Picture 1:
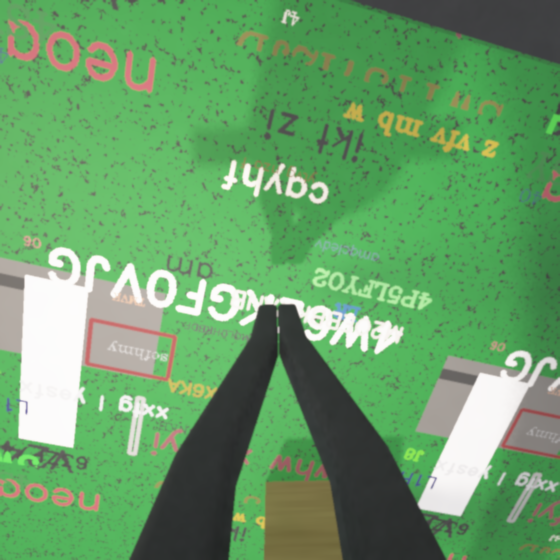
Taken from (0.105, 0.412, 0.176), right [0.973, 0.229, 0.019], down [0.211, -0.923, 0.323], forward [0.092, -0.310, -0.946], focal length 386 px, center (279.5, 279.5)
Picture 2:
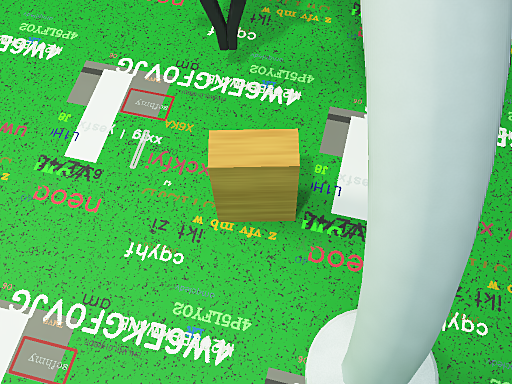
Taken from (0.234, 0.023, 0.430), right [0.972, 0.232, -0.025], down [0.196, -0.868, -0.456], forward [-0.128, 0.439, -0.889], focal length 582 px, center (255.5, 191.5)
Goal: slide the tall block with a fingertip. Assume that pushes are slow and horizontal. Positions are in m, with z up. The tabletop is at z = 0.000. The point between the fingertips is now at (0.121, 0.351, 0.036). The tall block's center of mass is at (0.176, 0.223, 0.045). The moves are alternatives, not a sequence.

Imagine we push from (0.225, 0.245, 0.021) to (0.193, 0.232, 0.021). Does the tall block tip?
No.

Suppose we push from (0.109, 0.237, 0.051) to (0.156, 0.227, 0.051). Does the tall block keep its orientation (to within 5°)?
Yes

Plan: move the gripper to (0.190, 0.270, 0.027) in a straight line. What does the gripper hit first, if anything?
Nothing

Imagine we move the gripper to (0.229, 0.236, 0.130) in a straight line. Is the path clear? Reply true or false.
true

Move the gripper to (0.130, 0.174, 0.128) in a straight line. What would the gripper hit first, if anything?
Nothing
